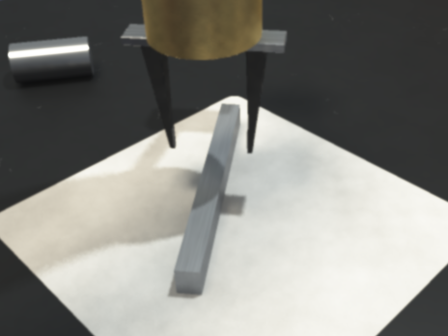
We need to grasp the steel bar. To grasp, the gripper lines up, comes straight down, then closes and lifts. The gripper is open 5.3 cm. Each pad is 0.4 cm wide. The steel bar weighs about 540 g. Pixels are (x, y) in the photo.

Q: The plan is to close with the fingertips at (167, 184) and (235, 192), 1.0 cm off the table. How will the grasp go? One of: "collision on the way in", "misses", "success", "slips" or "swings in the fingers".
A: success
